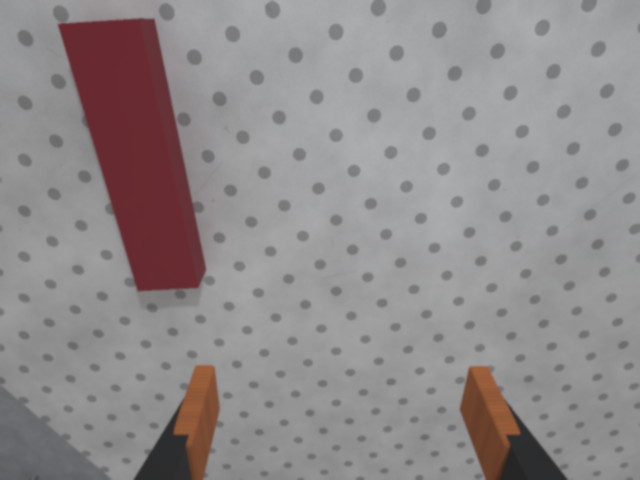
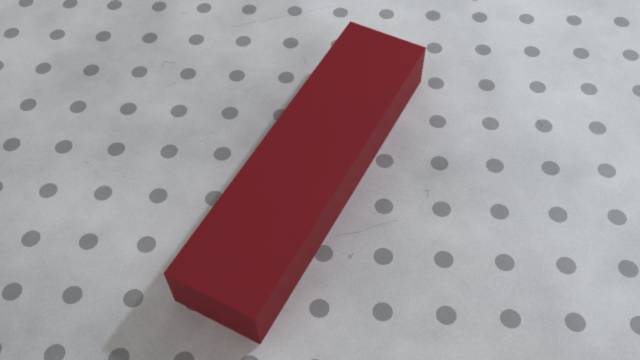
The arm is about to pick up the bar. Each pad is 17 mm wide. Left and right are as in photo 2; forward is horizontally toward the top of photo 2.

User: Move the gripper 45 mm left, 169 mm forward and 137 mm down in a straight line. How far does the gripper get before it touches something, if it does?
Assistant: All the way
